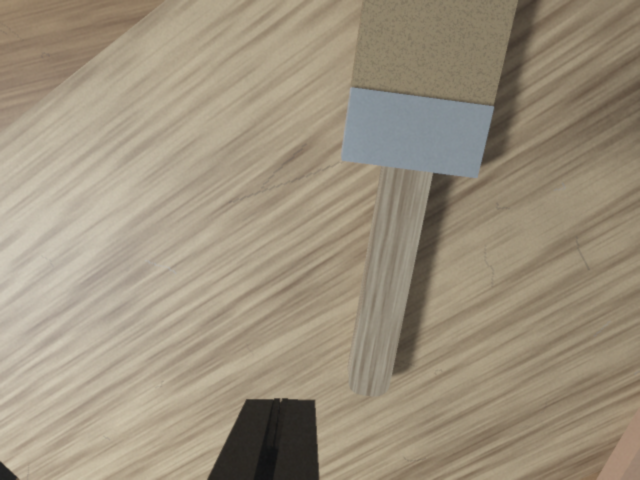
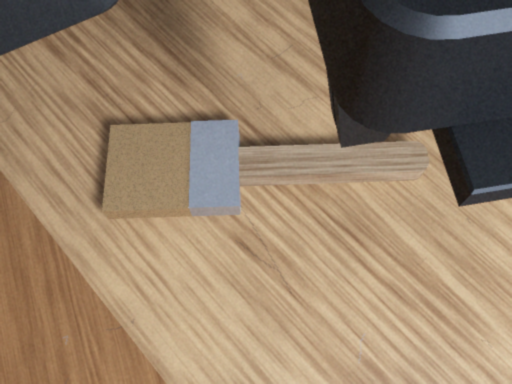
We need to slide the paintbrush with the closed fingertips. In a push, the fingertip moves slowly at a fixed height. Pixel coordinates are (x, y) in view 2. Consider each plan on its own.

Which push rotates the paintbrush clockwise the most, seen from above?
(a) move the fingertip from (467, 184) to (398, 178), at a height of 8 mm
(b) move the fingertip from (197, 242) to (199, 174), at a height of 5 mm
(b)

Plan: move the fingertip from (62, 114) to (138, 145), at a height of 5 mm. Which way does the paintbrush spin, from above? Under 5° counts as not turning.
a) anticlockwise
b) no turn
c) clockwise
b
